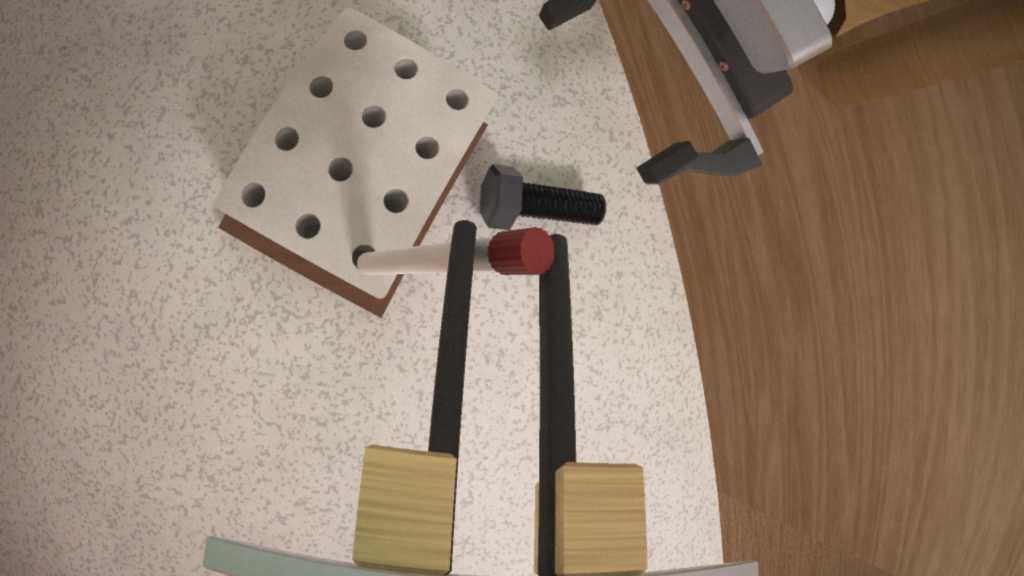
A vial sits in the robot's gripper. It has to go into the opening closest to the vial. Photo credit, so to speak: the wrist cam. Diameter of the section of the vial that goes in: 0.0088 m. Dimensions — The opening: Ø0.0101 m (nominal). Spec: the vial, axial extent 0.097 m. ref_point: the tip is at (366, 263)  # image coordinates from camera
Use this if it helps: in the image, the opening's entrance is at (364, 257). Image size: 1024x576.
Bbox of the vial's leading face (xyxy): [357, 254, 375, 273]
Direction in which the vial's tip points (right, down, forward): [-0.64, -0.01, 0.77]
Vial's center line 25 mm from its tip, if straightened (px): (369, 262)
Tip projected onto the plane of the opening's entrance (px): (366, 264)
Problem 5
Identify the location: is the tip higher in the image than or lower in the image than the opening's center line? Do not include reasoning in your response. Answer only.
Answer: Lower
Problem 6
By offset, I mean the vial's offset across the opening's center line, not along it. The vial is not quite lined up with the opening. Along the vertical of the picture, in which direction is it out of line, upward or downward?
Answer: Downward
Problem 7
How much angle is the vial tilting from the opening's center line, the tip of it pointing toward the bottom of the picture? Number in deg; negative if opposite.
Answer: +1
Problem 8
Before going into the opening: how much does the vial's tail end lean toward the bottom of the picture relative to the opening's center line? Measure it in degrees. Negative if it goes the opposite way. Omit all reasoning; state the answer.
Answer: -1
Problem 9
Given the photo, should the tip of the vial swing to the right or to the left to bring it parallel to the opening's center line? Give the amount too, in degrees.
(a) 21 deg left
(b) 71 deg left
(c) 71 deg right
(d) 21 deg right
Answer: d
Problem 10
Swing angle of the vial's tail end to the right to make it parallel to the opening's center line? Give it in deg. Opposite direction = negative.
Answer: -21
